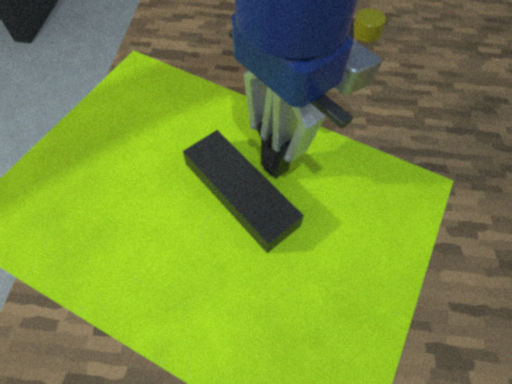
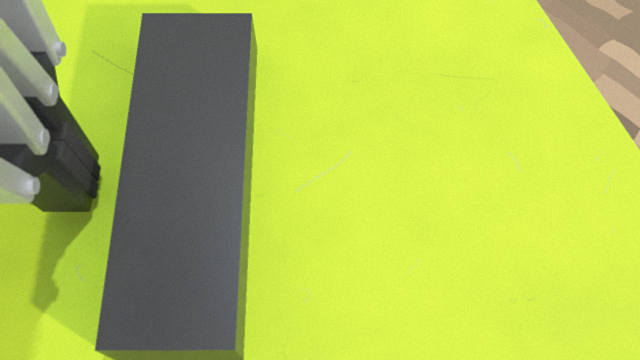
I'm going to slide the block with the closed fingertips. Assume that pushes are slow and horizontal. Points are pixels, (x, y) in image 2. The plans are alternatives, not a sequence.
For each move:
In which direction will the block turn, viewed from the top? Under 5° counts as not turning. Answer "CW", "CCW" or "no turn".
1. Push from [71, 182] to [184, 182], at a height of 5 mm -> no turn
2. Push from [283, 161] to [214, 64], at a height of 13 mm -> CCW
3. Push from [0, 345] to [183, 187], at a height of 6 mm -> CCW
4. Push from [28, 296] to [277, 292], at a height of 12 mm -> CCW
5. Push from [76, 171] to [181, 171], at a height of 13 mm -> no turn
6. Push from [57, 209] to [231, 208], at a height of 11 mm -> CCW
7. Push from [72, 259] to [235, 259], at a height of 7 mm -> CCW
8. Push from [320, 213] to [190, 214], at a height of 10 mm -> CW
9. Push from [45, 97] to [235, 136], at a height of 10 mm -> CW
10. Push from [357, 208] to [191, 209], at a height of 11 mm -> CW
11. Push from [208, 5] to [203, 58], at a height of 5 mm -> no turn
